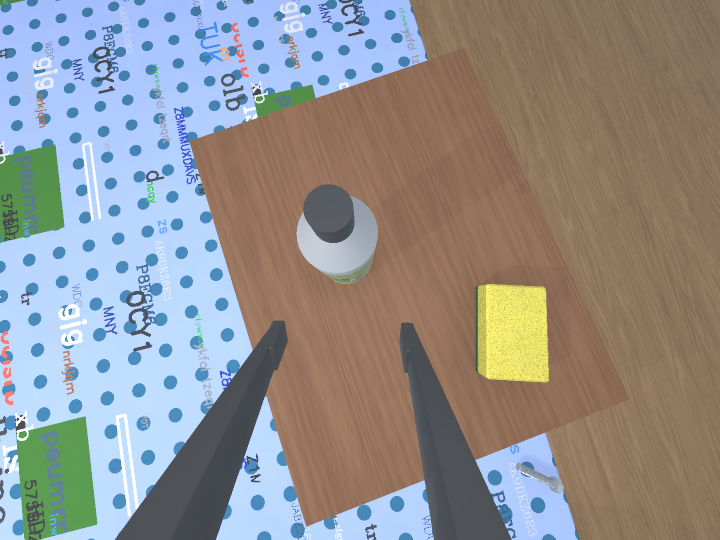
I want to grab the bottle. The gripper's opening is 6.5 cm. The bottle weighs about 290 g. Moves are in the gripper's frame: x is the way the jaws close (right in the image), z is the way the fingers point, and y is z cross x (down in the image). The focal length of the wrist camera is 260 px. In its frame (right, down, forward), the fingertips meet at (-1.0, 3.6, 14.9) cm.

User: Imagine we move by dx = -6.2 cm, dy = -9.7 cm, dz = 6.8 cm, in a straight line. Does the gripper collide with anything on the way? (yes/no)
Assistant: yes

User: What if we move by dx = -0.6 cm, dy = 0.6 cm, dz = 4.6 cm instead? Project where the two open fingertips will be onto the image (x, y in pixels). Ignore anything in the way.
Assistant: (295, 295) and (383, 296)

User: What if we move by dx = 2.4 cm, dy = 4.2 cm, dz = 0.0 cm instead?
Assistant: (331, 381) and (431, 383)

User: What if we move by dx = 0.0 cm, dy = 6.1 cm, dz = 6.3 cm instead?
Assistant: (313, 336) and (386, 337)

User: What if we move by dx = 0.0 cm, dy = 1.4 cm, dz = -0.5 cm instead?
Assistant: (287, 355) and (399, 357)
